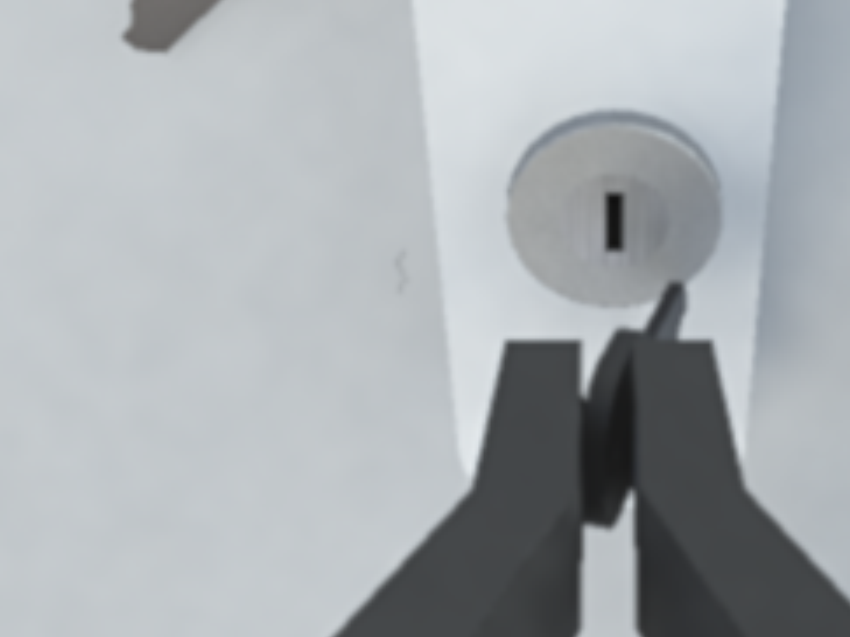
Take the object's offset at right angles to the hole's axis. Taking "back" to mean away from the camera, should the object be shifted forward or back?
forward

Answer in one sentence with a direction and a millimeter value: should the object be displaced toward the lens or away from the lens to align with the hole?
It should be displaced 11.7 mm toward the lens.

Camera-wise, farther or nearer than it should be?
Farther

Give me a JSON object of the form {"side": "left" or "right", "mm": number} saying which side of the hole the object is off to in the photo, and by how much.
{"side": "right", "mm": 8.6}

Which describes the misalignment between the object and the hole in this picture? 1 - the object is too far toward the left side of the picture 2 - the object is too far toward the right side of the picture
2

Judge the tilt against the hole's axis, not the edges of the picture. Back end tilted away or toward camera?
toward

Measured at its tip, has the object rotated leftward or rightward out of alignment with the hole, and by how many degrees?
Rightward, 15°

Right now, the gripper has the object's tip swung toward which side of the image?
Right

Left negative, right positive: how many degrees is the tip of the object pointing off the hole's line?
15°
